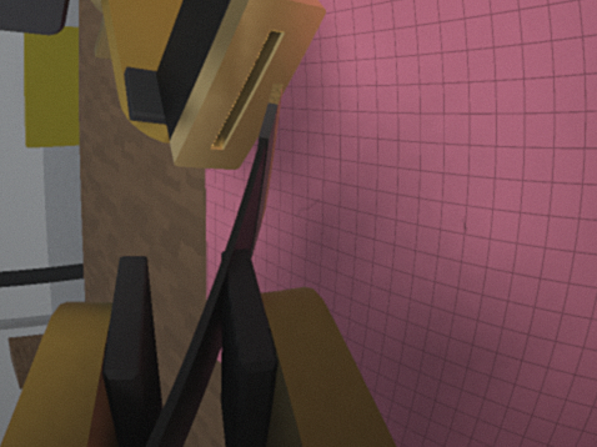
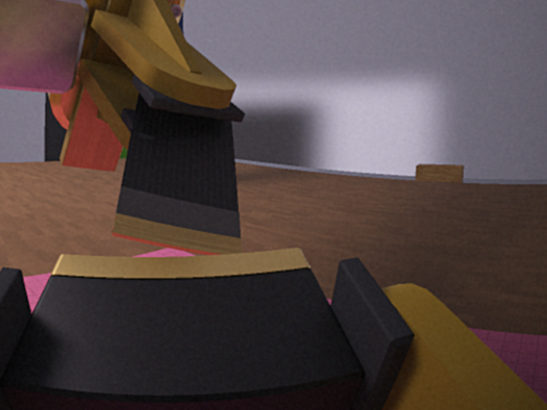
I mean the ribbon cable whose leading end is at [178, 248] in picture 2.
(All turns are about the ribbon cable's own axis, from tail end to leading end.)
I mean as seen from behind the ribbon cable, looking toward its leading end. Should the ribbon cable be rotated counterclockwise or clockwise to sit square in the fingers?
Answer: counterclockwise
